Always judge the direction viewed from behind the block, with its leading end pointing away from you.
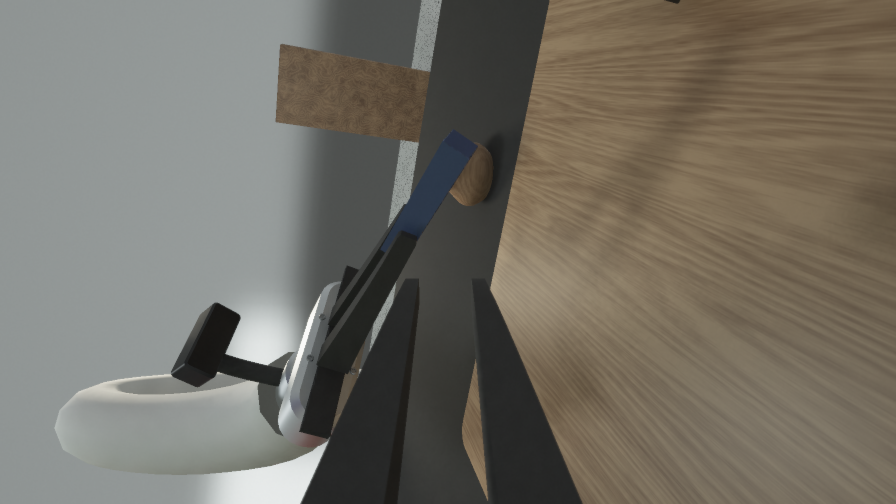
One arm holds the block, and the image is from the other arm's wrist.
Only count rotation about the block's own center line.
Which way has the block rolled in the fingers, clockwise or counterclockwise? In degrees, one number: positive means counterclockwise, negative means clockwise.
19
